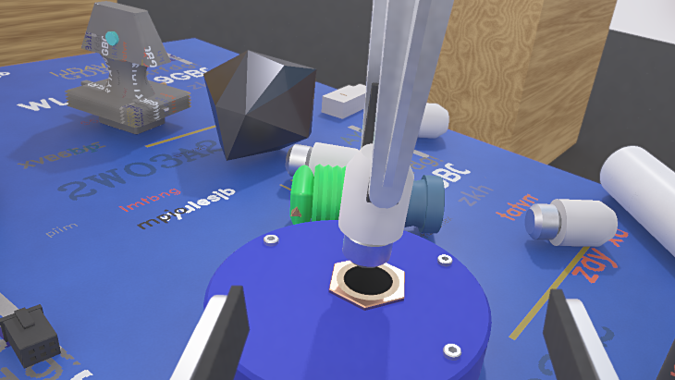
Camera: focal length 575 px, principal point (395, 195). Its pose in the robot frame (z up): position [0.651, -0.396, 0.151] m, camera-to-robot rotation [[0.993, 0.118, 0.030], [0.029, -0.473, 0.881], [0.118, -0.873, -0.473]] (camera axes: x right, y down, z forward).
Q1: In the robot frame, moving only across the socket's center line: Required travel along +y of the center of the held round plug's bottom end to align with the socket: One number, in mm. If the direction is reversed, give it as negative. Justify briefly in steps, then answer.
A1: Move right ≈ 2.0 mm, along [1.00, 0.01, 0.00]
Move farther from the camera ≈ -2.3 mm, along [-0.01, 1.00, 0.00]
y: 2.0 × 0.01 + -2.3 × 1.0 = -2.3 mm
So: -2.3
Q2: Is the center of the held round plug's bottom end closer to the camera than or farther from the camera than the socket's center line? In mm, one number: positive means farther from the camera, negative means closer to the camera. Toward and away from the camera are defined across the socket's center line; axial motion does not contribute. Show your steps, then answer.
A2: Tip at (365, 257), socket at (368, 279)
Gap along the axis ≈ 8.0 mm
Pushed straight in, it lands at (363, 275)
Its miss has a component of 3.8 px farther from the camera
Scale that way ≈ 1.61 px/mm
Offset = 3.8 / 1.61 = 2.4 mm
So: 2.4
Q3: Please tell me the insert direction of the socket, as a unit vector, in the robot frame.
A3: [0.00, 0.00, -1.00]
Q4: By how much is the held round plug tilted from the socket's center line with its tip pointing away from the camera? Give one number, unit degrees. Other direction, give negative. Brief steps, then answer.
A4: If it were straight, the held round plug would be seen about 55° from end-on
It's seen about 55° from end-on
Its top leans 55 - 55 = 0°
So: 0
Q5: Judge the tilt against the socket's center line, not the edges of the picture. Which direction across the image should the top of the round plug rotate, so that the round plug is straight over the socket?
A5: Left
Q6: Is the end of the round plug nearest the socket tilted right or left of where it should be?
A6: left
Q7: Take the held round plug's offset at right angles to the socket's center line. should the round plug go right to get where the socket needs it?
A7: yes
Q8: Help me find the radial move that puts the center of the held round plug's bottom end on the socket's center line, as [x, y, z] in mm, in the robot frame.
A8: [2.0, -2.3, 0.0]
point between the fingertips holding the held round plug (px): (377, 183)
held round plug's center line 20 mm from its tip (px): (373, 212)
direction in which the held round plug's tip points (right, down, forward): [-0.17, 0.86, 0.47]
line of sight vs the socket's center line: 53°
